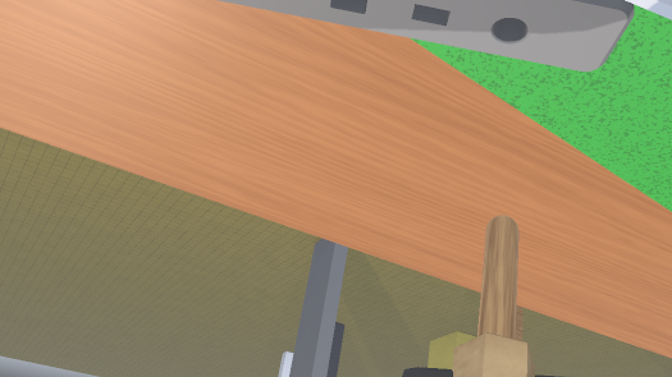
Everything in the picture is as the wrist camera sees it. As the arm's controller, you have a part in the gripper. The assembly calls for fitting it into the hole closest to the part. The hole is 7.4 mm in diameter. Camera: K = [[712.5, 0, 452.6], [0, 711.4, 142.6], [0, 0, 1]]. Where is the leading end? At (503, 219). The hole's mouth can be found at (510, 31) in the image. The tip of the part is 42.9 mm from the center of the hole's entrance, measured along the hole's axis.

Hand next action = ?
Swing the part's back end 16° away from the camera, pivoting on its leading end. Move the part 0.11 cm towards the camera. Then guide it straight in.
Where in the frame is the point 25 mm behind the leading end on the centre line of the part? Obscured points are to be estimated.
(495, 343)
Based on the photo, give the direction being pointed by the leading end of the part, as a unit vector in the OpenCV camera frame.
[0.10, -0.66, 0.75]
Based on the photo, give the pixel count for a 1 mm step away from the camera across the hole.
3.3
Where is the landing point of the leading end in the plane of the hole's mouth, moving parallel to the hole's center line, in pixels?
(510, 34)
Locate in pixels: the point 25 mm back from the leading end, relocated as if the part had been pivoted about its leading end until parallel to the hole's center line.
(497, 363)
